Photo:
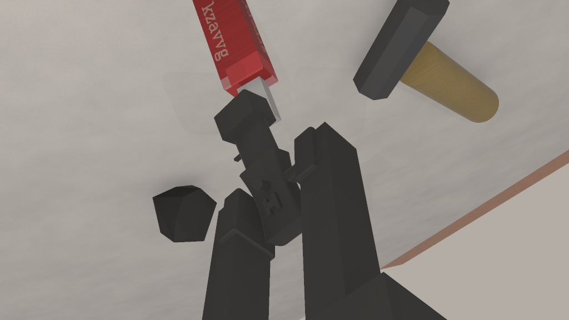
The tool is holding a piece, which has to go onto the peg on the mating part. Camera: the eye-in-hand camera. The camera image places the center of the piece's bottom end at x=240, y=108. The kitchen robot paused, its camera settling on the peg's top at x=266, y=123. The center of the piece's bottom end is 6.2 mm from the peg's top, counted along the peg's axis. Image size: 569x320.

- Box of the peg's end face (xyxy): [250, 114, 281, 132]
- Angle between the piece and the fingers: 30°
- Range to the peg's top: 20.2 cm
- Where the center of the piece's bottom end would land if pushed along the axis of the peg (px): x=234, y=92
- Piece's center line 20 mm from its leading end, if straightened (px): x=259, y=160
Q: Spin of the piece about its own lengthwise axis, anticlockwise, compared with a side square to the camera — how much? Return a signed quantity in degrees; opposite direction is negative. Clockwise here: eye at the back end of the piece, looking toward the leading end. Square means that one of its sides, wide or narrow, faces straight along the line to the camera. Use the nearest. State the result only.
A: 31
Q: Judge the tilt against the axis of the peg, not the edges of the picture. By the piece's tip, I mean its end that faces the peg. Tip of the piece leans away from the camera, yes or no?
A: Yes
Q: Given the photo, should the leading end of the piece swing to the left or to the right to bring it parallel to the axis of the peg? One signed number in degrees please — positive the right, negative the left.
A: 3
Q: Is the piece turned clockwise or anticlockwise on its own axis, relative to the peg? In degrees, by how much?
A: 14° anticlockwise
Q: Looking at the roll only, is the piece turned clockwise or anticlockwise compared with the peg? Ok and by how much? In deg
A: 14° anticlockwise
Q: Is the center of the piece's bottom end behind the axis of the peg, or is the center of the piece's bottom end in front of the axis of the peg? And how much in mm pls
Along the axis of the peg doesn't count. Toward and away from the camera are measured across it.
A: 27.9 mm in front
